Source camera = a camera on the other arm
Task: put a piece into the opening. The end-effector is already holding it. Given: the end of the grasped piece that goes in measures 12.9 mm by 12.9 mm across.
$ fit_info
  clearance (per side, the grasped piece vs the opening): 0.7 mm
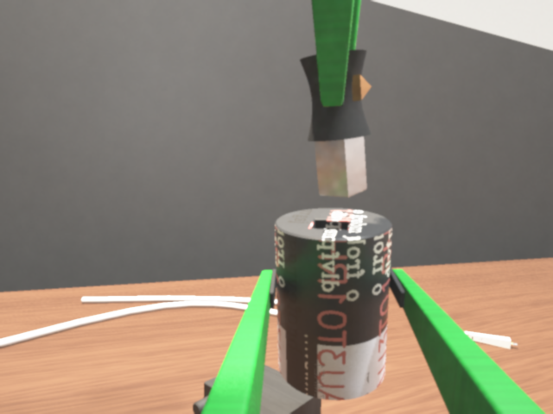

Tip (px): (343, 192)
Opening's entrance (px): (330, 223)
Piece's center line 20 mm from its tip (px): (339, 139)
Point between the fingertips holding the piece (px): (336, 106)
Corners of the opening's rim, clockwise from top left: (315, 218), (349, 219), (347, 229), (309, 228)
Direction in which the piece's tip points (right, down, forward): [0.11, 0.96, 0.25]
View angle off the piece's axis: 77 deg
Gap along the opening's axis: 13.1 mm
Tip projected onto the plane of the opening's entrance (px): (342, 225)
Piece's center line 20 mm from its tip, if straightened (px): (344, 139)
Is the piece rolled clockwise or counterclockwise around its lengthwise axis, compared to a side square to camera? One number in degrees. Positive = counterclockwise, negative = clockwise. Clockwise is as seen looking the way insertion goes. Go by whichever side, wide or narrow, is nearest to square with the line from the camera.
-34
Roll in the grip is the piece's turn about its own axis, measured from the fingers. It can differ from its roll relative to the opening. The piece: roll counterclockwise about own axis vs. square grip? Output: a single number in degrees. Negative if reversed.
-29
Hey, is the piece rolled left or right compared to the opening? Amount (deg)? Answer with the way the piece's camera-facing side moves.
29 deg left
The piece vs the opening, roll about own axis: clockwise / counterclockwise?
Clockwise
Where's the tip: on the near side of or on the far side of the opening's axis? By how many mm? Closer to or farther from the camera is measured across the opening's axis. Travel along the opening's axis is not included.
2.4 mm to the near side
